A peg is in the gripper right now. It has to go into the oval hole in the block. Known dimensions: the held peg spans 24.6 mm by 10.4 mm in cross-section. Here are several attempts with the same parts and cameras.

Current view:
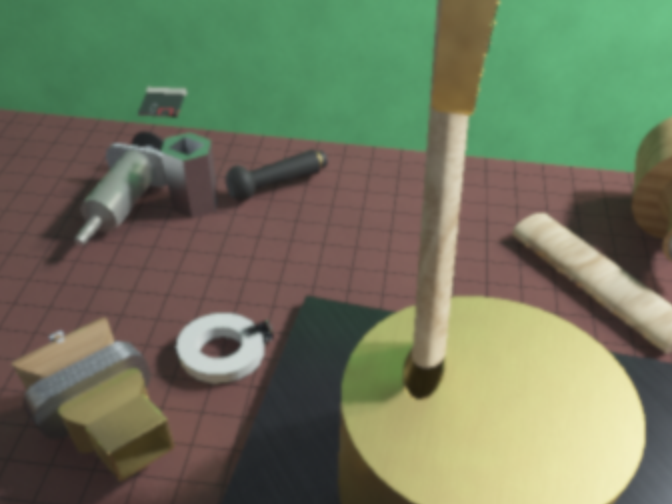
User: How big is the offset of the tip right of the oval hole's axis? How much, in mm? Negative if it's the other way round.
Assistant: 1
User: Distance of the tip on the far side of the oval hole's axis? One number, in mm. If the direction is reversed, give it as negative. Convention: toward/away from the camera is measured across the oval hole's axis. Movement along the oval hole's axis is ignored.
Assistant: 2
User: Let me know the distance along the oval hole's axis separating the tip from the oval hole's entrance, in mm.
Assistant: 6

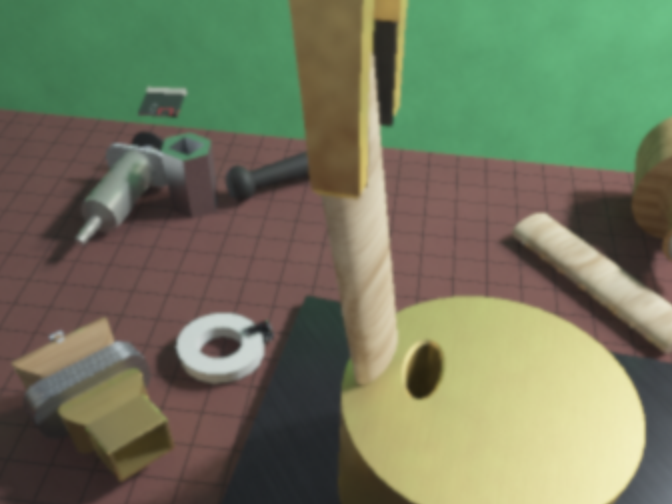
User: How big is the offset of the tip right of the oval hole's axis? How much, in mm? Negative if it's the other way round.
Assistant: -16
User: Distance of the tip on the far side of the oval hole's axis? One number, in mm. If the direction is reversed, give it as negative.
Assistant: 1
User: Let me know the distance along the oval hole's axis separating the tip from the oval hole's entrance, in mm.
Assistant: 2

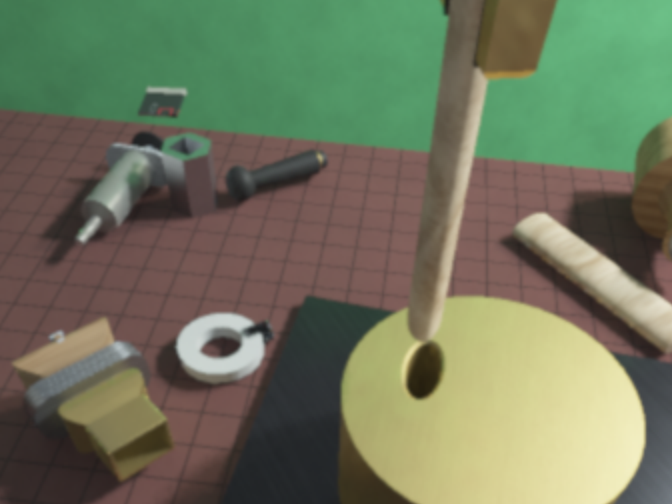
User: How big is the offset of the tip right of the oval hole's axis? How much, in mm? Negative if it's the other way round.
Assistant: -3
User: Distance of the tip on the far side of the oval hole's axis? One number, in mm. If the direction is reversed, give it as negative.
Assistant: 1
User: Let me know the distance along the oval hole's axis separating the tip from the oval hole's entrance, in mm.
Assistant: 22

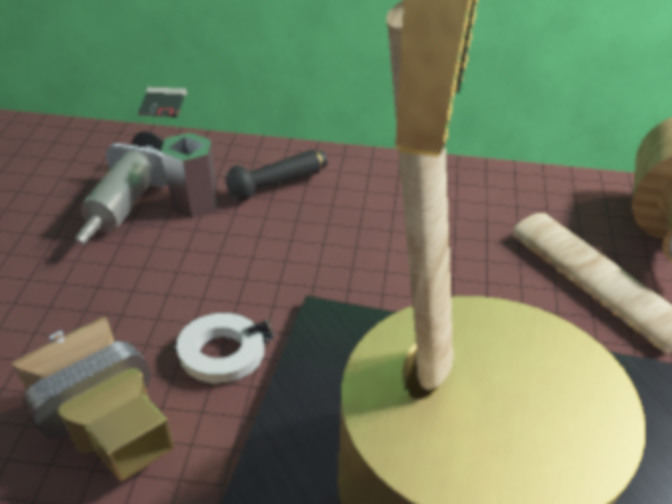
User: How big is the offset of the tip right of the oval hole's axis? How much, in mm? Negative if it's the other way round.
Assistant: 3
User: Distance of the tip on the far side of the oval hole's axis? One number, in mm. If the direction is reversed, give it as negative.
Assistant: 0
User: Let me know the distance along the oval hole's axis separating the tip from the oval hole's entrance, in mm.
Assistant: 4

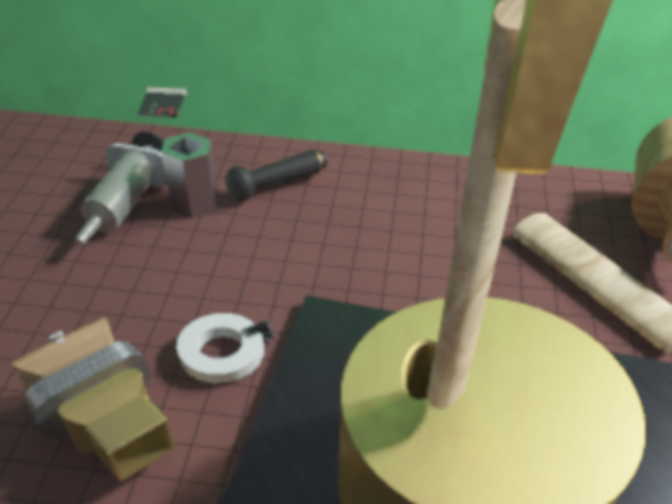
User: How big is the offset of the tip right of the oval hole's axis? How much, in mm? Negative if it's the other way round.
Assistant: 9
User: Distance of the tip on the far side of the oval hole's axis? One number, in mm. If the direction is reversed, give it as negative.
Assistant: -13
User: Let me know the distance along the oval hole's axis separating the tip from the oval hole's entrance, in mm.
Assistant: 9

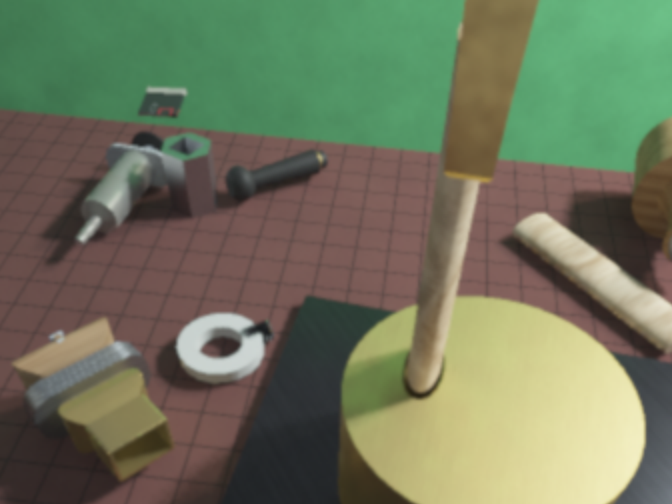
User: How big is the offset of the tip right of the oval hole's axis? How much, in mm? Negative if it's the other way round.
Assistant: 0
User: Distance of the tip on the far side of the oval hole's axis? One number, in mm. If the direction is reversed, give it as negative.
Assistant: 0
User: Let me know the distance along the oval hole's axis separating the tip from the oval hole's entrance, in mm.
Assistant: 2
